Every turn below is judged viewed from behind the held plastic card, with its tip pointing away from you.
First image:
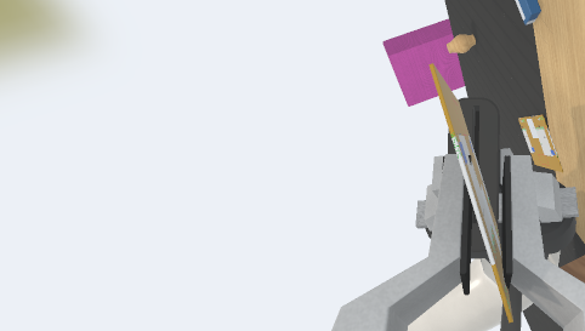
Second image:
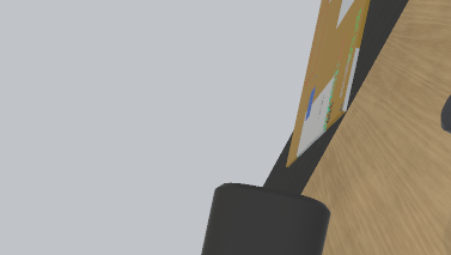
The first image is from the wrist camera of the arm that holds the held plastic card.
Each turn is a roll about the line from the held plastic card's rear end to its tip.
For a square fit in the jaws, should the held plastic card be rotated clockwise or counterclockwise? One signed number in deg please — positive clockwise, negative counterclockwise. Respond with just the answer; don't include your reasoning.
18
